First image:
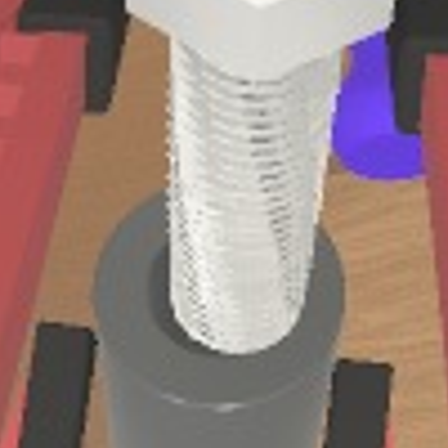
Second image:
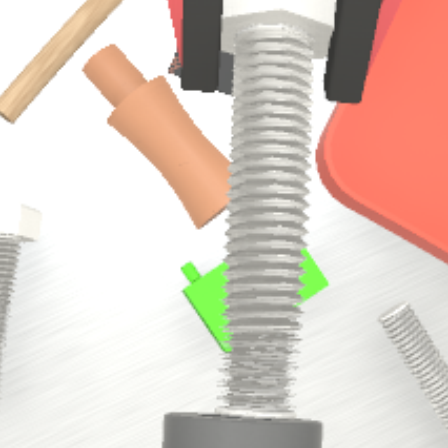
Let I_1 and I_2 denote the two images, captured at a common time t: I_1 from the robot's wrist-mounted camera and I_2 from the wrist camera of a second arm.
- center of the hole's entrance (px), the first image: (219, 289)
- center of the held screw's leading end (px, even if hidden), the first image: (237, 294)
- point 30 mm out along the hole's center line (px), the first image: (222, 170)
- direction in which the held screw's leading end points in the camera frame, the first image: [0.05, 0.55, 0.83]
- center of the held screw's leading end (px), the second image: (255, 416)
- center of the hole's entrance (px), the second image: (243, 417)
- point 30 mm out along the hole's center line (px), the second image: (251, 257)
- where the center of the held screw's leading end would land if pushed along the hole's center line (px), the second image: (255, 418)
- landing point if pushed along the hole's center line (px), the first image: (237, 295)
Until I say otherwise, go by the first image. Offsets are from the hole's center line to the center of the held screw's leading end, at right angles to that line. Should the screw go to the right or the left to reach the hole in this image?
The left
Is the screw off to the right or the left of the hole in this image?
The right
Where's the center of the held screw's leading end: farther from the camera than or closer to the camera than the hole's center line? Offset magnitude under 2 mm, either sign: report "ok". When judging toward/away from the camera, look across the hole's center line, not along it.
ok
